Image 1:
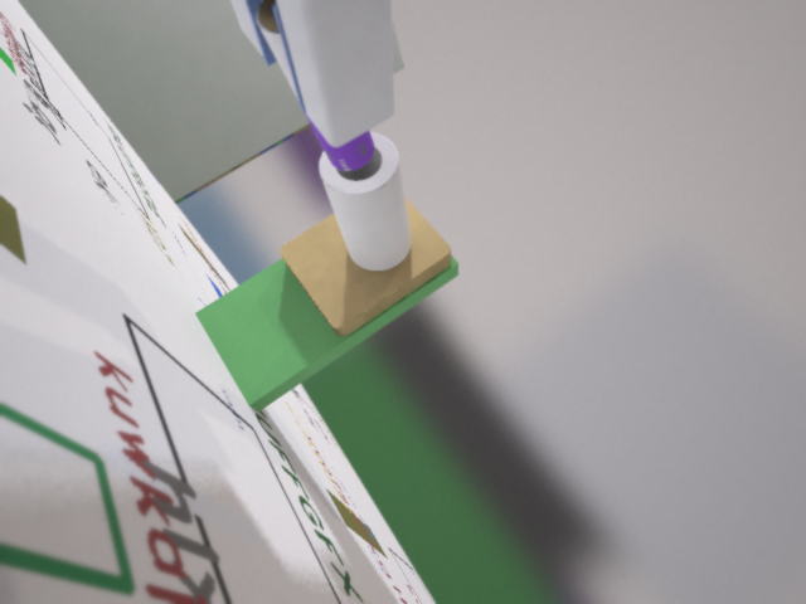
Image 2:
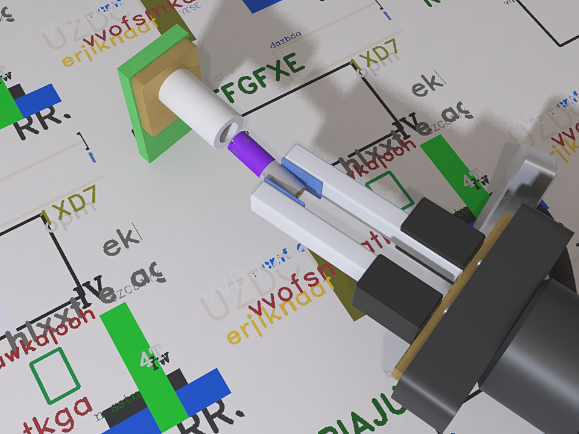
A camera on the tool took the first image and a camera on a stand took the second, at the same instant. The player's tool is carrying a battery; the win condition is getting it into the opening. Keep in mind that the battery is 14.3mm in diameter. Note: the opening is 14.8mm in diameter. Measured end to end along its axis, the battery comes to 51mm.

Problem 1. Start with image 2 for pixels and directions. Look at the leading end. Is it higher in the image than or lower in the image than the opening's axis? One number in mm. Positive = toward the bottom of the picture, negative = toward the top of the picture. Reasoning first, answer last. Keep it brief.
Leading end at (235, 139), opening at (228, 132)
Gap along the axis ≈ 5.8 mm
Pushed straight in, it lands at (228, 133)
Its miss has a component of 0.9 px toward the bottom of the picture
Scale that way ≈ 1.7 px/mm
Offset = 0.9 / 1.7 = 0.5 mm
Final answer: 0.5
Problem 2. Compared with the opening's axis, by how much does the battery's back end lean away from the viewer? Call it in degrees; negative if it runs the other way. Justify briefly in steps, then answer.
If it were straight, the battery would be seen about 66° from end-on
It's seen about 73° from end-on
Its back end leans 73 - 66 = 7° away from the viewer, so its leading end points toward the viewer
Final answer: 7
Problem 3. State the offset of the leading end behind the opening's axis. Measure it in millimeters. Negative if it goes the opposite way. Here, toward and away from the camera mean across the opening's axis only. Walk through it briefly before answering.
Image 2: leading end at (235, 139), opening at (228, 132)
Image 1: leading end at (351, 151), opening at (358, 161)
Let g be the gap along the axis, d the offset away from image 2's camera, and s the offset downward in image 2
s ≈ 0.5 mm
In image 2 it looks 5.8 mm out along the axis: 0.91 g + 0.41 d = 5.8
In image 1 it looks 3.4 mm out along the axis: 0.66 g - 0.52 d + 0.54 s = 3.4
Solving: g = 5.8 mm, d = 1.3 mm
Final answer: 1.3
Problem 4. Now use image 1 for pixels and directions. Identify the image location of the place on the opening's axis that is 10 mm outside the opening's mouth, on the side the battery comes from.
(352, 138)
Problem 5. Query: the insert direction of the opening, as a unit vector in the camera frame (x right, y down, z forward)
[0.09, 0.42, 0.91]
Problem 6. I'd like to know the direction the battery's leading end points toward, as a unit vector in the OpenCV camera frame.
[0.17, 0.33, 0.93]
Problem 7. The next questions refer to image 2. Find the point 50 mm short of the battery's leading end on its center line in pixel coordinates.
(297, 196)
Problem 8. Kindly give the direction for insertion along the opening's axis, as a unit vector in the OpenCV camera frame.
[-0.71, -0.63, 0.31]
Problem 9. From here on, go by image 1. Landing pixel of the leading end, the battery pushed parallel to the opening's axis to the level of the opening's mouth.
(354, 164)
